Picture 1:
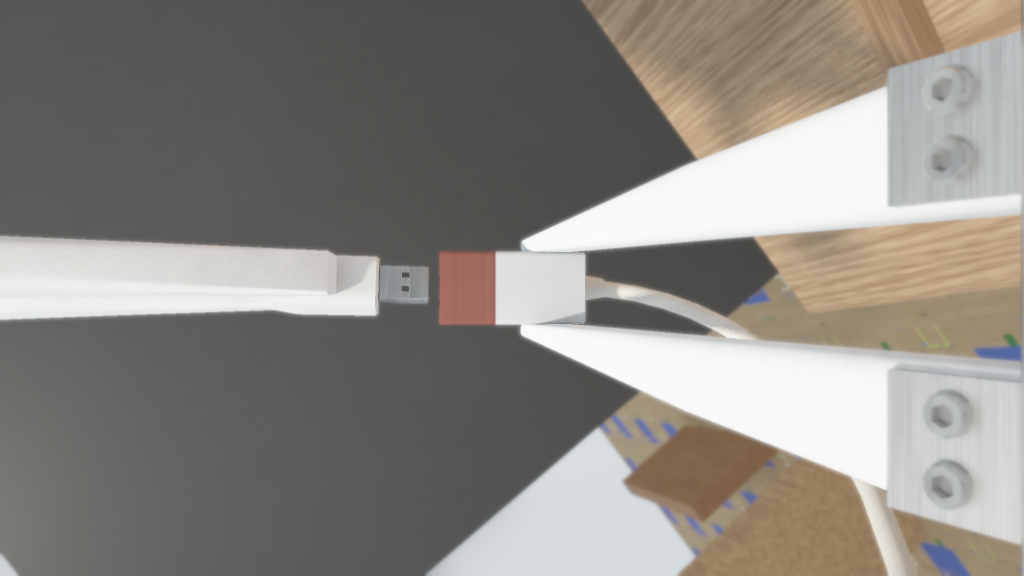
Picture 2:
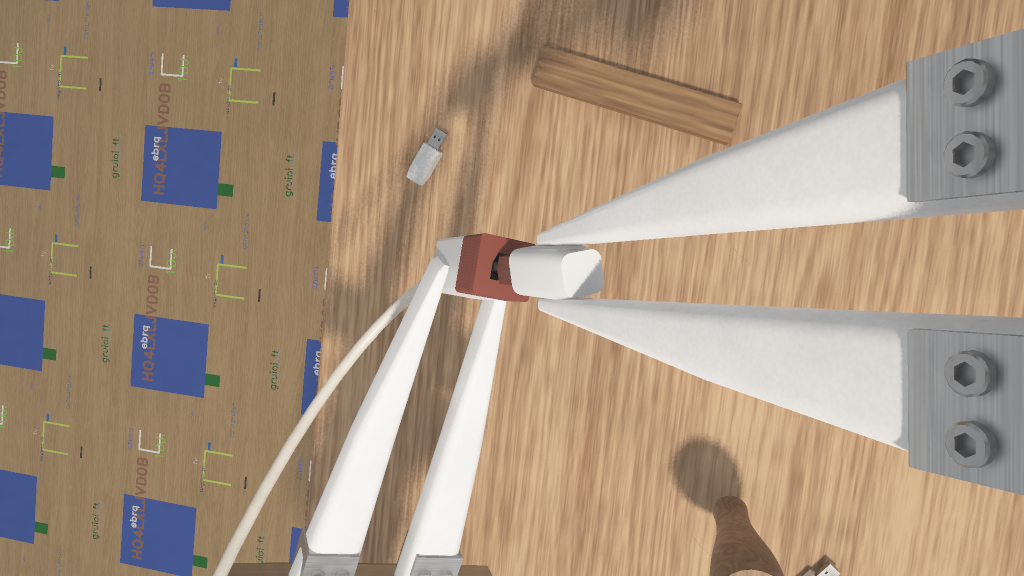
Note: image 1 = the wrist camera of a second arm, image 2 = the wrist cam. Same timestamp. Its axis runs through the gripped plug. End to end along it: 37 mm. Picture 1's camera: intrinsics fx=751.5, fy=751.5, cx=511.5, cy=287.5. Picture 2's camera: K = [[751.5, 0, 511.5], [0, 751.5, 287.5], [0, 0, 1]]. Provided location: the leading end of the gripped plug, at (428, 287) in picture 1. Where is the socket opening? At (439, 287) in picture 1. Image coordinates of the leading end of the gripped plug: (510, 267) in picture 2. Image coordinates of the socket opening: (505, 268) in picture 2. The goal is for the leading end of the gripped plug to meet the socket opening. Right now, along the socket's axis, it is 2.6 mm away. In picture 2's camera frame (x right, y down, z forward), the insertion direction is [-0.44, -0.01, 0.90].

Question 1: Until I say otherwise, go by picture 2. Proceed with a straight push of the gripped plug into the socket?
Not yet. Swing the gripped plug's tail end 3° up in the image, pivoting on its leading end. Roll it 20° clockwise, as seen from its tail end. Then guide it straight in.
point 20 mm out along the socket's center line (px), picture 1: (356, 287)
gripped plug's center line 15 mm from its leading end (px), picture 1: (366, 286)
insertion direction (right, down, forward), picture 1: [0.99, 0.00, 0.10]
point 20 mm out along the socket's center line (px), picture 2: (539, 267)
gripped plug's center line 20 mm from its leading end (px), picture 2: (546, 270)
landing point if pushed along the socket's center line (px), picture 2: (505, 268)
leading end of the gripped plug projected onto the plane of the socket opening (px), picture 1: (439, 287)
